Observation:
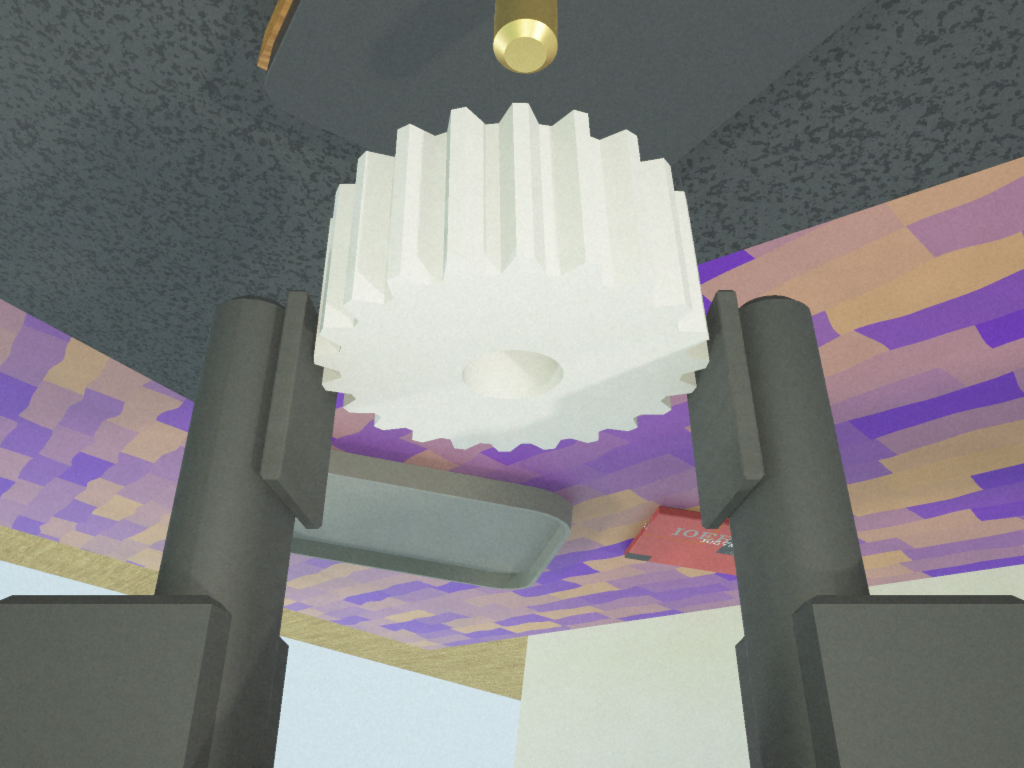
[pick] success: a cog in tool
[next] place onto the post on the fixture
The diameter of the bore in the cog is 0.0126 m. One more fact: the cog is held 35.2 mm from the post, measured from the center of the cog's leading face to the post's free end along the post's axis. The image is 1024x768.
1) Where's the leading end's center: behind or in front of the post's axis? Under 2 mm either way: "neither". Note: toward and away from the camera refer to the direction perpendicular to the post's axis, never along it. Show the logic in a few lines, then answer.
Leading end at (509, 242), post at (525, 54)
Gap along the axis ≈ 35.2 mm
Pushed straight on, it lands at (514, 62)
Its miss has a component of 7.9 px away from the viewer
Scale that way ≈ 5.34 px/mm
Offset = 7.9 / 5.34 = 1.5 mm
So: neither

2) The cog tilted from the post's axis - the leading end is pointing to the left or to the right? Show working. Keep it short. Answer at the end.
Leading end at (509, 242)
20 mm back along its center line: (512, 370)
If it were straight, that would be at (506, 371)
The difference has a component of 6.1 px to the right
At about 8.04 px/mm, that's 6.1 / 8.04 = 0.8 mm
Its back end leans asin(0.8 / 20) = 2° that way, so its leading end points to the left
So: Left
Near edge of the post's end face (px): (525, 36)
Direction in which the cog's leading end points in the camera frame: [-0.02, -0.88, 0.47]
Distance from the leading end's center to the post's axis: 2.2 mm
